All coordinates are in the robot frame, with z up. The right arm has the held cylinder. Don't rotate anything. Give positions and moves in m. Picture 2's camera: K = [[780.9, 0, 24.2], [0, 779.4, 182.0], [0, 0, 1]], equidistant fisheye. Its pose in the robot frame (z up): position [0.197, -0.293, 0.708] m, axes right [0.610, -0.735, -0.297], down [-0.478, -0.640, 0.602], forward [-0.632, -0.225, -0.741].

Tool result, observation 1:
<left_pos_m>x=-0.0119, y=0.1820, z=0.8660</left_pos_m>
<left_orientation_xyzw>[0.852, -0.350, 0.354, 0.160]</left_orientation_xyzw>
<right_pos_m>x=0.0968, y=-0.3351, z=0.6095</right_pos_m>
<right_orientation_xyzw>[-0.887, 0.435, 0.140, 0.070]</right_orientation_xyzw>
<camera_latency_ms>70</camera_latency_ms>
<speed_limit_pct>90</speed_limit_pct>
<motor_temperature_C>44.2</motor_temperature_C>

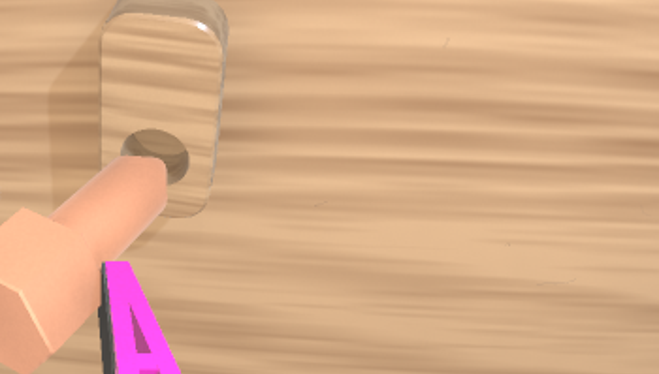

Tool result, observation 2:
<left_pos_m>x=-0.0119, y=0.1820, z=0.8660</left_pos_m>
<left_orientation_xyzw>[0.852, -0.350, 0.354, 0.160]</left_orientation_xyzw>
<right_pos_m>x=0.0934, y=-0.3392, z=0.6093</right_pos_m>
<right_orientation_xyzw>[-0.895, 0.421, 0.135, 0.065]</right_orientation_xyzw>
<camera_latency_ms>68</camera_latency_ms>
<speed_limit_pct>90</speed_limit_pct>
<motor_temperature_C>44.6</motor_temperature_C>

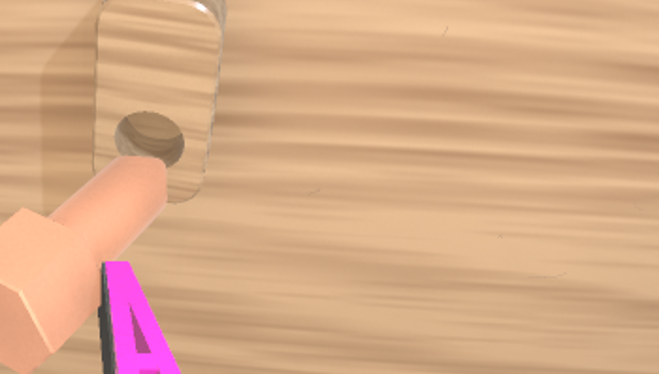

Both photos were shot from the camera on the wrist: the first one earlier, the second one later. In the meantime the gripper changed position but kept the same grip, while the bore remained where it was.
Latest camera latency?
68 ms
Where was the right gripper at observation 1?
x=0.0968, y=-0.3351, z=0.6095
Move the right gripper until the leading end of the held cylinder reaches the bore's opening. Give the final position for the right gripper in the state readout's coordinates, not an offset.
x=0.0915, y=-0.3362, z=0.6009
